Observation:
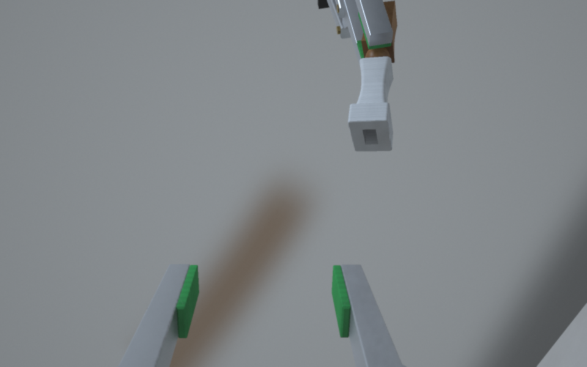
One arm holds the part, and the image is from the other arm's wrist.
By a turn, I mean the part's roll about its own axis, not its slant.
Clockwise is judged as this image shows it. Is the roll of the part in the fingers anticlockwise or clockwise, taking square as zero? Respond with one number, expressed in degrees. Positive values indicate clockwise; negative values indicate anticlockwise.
-10
